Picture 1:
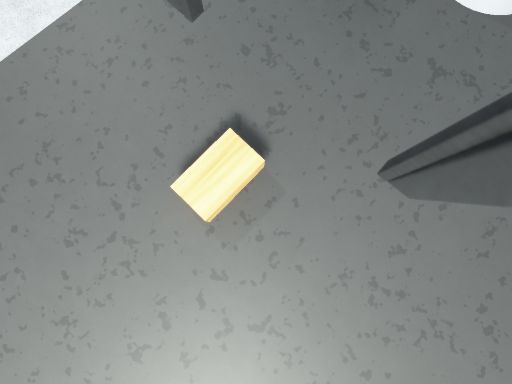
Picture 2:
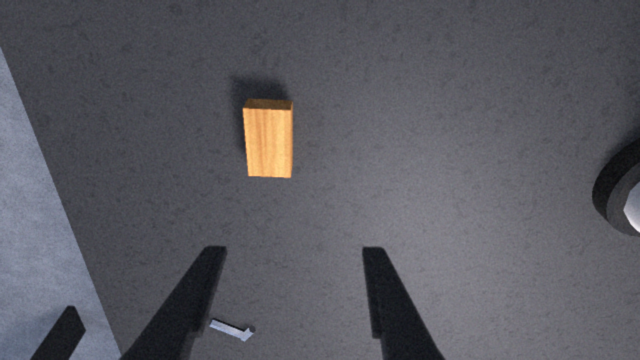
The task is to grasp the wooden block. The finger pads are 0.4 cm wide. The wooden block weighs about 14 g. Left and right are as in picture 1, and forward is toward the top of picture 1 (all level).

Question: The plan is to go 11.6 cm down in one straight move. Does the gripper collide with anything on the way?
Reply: Yes.
